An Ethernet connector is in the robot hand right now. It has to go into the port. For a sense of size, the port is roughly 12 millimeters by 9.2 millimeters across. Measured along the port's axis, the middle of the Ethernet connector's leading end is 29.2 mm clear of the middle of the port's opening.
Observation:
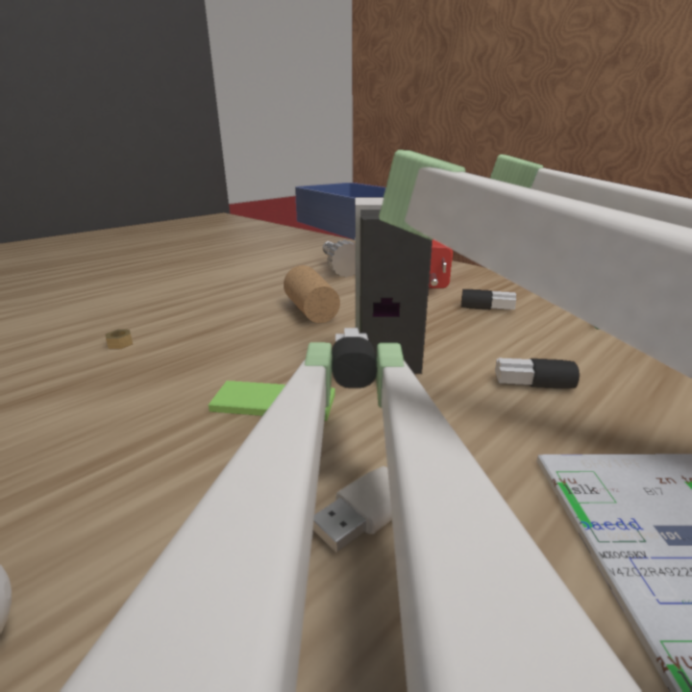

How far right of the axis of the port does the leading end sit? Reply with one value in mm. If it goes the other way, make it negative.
-16

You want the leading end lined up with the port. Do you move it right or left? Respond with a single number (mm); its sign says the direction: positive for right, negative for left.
16

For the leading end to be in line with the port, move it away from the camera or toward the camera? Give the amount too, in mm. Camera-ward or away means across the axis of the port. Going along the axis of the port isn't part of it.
toward, 1 mm

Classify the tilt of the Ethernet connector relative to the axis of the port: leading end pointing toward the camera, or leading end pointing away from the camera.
away

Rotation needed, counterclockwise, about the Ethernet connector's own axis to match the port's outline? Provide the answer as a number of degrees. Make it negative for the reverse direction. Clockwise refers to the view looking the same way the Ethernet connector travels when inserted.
1

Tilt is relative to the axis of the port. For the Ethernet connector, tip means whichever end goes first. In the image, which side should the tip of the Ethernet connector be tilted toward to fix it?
Right

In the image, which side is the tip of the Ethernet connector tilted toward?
Left
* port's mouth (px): [386, 309]
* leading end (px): [350, 342]
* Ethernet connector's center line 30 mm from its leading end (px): [354, 366]
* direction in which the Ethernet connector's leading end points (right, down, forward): [-0.03, -0.27, 0.96]
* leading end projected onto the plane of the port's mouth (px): [351, 313]
